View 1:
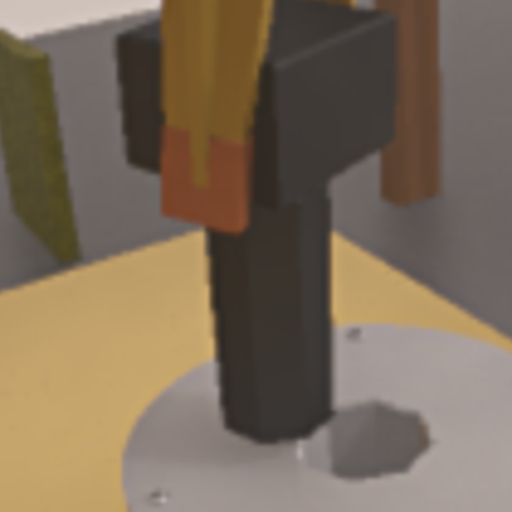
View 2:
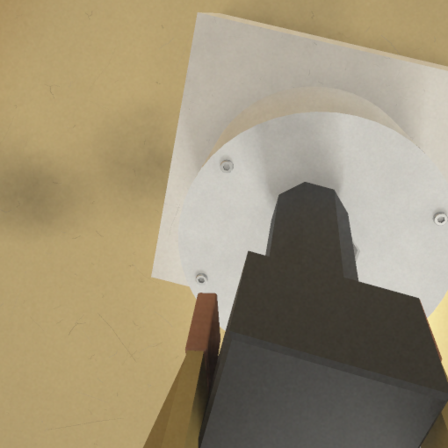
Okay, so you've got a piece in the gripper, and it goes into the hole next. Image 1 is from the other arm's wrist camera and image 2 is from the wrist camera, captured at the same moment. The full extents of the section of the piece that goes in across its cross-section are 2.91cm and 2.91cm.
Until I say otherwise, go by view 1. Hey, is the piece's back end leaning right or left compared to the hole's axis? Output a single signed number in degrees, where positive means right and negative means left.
+2
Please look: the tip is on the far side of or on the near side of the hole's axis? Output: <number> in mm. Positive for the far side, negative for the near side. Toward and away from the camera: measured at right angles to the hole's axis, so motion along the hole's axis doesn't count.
+5.1
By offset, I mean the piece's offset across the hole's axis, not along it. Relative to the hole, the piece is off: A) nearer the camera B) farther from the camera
B
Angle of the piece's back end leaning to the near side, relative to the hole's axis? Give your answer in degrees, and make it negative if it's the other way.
+3
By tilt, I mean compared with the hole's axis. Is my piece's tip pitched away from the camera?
Yes.
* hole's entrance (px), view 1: (364, 438)
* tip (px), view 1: (276, 408)
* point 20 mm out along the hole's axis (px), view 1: (360, 374)
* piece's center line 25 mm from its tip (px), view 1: (271, 329)
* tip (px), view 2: (309, 216)
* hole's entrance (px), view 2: (316, 255)
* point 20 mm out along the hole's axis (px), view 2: (318, 278)
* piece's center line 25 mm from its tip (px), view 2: (308, 247)
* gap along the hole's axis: 8.3 mm
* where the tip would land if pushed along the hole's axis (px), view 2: (308, 208)
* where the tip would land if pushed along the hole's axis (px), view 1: (279, 434)
